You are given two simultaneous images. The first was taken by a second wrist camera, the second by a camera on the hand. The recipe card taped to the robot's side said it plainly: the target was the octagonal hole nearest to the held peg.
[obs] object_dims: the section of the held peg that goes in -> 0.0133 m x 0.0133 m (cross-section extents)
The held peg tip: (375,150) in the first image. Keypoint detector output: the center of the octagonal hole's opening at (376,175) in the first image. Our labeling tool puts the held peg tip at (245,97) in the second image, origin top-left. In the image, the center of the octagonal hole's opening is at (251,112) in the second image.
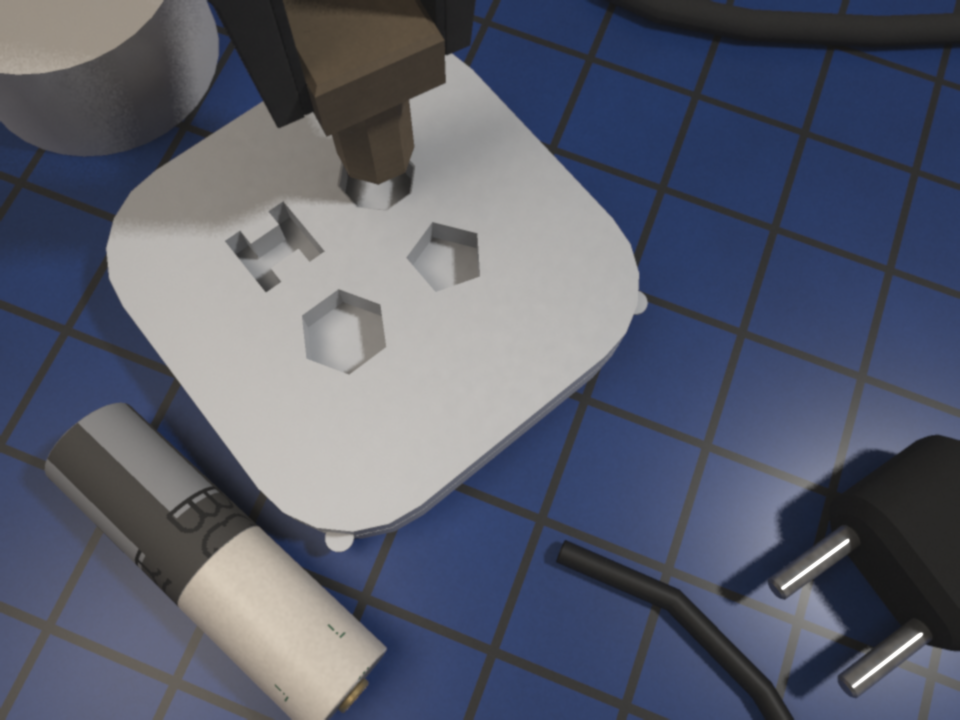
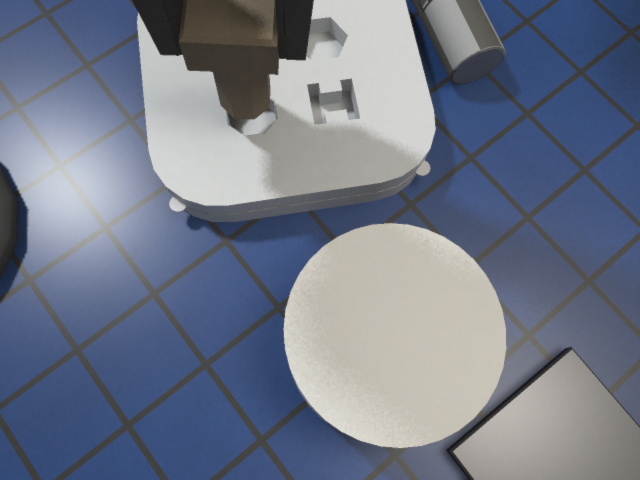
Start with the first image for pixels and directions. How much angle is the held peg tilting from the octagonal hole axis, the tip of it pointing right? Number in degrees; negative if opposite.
1
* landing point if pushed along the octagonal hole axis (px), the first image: (379,172)
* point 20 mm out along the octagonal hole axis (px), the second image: (244,72)
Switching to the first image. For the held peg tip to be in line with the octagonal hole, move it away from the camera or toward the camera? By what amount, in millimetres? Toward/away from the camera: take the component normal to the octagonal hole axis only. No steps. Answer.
toward, 0.5 mm
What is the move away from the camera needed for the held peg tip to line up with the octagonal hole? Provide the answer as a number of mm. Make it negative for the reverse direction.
-0.5
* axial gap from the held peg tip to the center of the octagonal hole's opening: 8.3 mm
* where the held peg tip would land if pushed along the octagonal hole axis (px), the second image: (248,113)
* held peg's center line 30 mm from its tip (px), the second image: (234,24)
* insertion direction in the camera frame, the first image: [-0.03, 0.29, 0.96]
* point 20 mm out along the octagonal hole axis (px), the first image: (365,116)
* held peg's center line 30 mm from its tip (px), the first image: (354,44)
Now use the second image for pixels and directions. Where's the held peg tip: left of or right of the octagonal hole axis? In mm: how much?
left, 0.9 mm
